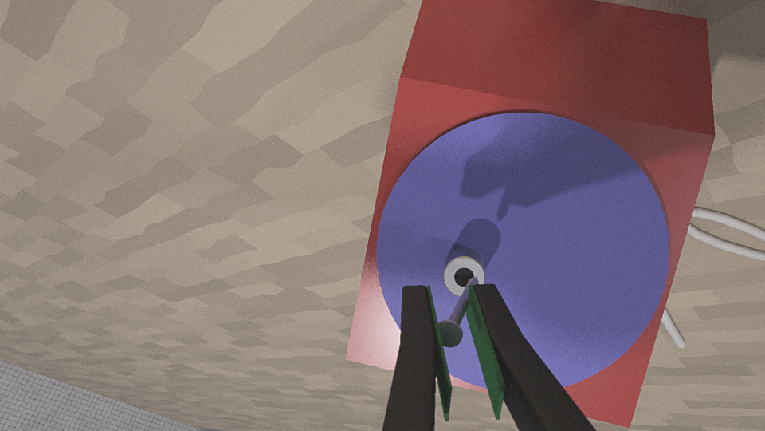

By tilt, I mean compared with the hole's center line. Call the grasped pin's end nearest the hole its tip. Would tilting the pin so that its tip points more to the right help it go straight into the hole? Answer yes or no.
no
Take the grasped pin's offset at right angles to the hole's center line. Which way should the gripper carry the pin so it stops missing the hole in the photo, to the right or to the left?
It should carry it to the left.
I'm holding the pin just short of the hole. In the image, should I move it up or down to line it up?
down
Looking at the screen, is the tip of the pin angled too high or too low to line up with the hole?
Too high
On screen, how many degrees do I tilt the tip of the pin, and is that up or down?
7°, down
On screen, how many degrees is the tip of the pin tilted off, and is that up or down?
7°, up
